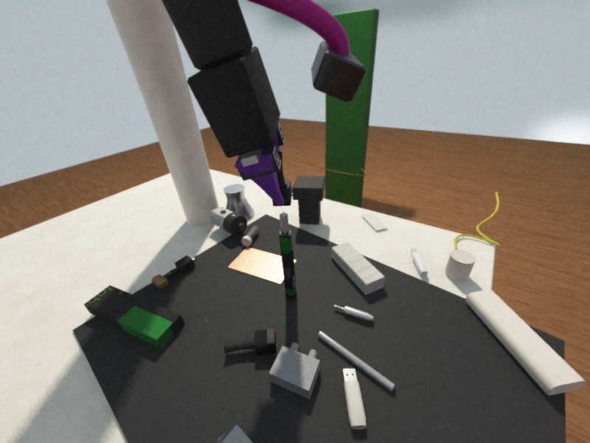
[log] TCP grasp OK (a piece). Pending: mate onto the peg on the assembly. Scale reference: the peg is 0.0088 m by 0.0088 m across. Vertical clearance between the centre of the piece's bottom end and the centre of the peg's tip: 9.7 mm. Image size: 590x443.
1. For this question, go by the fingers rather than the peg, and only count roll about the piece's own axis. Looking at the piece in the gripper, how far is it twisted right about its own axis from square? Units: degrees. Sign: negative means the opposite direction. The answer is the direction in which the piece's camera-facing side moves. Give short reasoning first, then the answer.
Across its bottom, its midline runs from x=273, y=201 to x=291, y=200
Square in the fingers, that would run from x=273, y=201 to x=291, y=200
So it's rolled about 0°
Answer: 0

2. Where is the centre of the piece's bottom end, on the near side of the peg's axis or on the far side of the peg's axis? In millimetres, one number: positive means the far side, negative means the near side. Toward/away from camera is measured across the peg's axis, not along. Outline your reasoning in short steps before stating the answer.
Bottom at x=282, y=201, peg at x=283, y=213
Gap along the axis ≈ 9.7 mm
Pushed straight on, it lands at x=283, y=208
Its miss has a component of 4.7 px to the far side
Scale that way ≈ 0.47 px/mm
Offset = 4.7 / 0.47 = 10.0 mm
Answer: +10.0
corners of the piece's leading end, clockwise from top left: x=274, y=196, x=291, y=195, x=290, y=206, x=272, y=206
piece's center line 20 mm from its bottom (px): x=280, y=184
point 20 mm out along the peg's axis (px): x=281, y=196
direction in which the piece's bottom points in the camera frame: [0.05, 0.77, 0.63]
